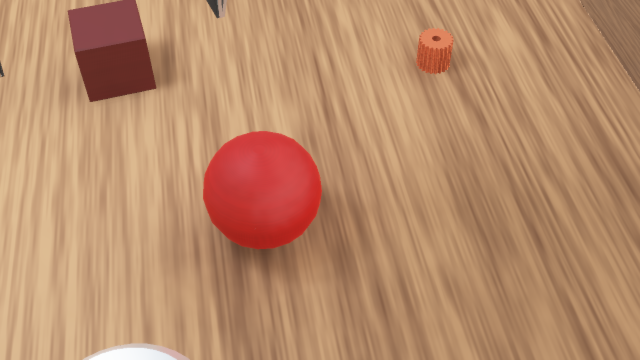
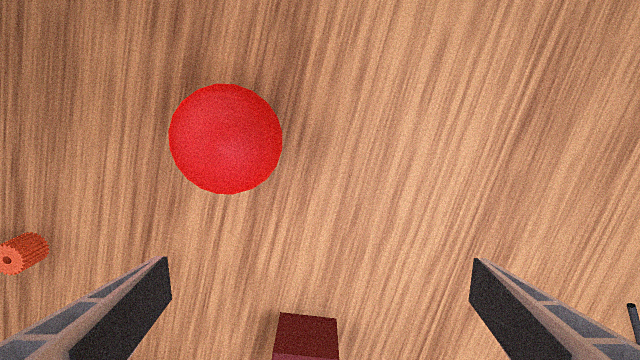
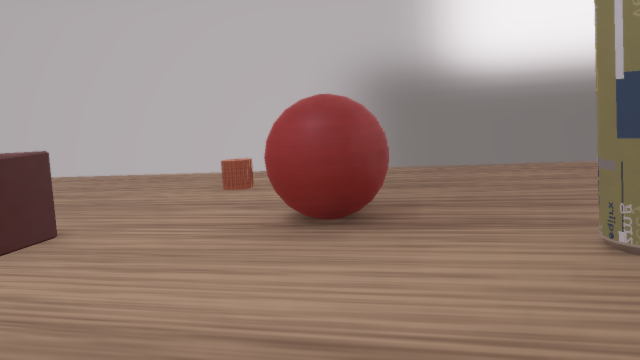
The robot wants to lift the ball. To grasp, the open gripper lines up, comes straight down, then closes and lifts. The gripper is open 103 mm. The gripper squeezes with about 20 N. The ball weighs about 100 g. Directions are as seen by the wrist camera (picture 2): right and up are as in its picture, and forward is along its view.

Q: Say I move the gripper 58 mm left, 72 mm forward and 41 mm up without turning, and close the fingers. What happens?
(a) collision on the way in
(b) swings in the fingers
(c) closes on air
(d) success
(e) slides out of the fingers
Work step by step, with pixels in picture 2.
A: Open fingertips: (125, 167) and (309, 168)
Their height above the table: 61 mm
Way in: clear.
The fingers overlap it by 7 mm from their tips.
They meet a corner or a slope.
That's too steep for friction to hold.
Answer: e
